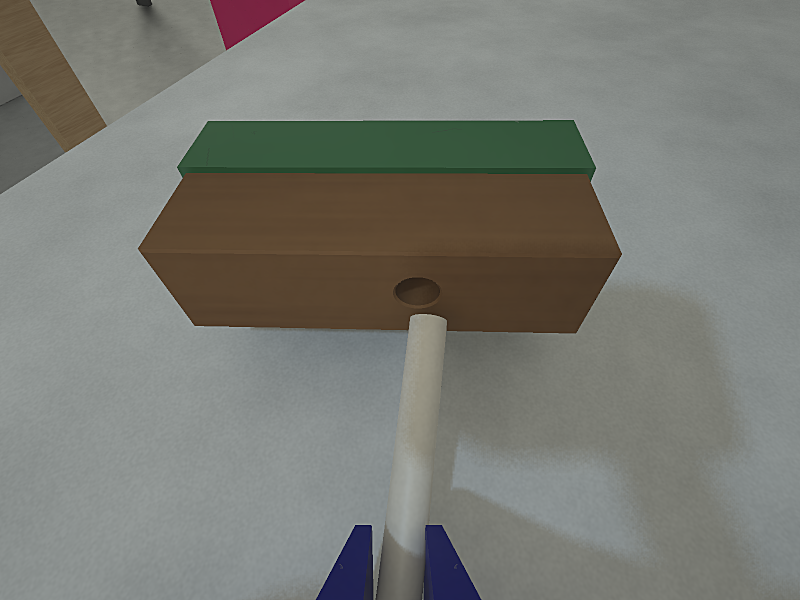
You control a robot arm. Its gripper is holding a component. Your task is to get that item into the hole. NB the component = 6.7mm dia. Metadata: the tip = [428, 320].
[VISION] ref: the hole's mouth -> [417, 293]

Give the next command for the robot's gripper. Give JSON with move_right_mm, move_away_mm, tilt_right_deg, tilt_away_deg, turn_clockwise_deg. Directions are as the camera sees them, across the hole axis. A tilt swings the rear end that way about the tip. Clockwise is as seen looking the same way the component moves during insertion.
{"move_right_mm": -2.0, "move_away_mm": -4.7, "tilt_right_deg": 6, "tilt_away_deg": -19, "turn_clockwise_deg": 0}
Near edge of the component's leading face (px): [428, 314]
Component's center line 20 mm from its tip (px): [416, 436]
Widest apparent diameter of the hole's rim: 44 px
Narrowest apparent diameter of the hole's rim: 28 px
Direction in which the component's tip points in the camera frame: [0.13, -0.93, 0.34]
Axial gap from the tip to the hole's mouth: 2.3 mm
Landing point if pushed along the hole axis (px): [428, 309]
